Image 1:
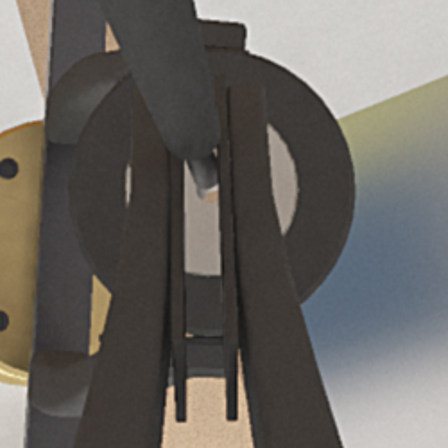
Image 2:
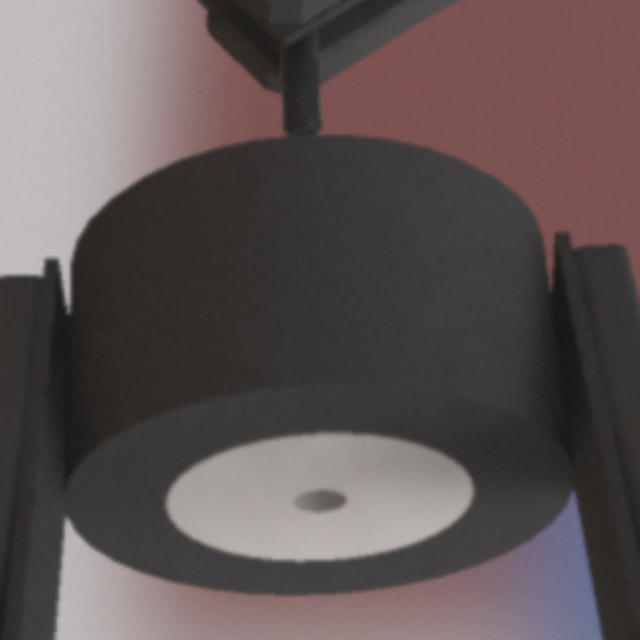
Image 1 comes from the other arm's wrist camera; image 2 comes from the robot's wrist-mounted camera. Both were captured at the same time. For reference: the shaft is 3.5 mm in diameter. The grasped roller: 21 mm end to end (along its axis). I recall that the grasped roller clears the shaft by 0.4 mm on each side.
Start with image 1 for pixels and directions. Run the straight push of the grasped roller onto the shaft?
Yes. It's lined up and straight, so push it straight on.
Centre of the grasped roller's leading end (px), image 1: (210, 187)
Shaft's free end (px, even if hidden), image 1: (206, 176)
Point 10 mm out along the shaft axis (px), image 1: (209, 186)
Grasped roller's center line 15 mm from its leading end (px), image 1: (215, 199)
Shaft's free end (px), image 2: (303, 133)
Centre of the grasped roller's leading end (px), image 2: (307, 262)
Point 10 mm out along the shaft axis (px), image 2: (308, 231)
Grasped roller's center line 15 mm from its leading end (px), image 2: (316, 425)
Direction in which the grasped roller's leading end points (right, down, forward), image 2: [-0.04, -0.83, 0.56]
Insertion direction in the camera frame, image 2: [-0.05, -0.83, 0.56]
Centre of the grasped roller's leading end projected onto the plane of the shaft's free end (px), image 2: (300, 134)
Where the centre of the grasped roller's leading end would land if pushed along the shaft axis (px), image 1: (206, 174)
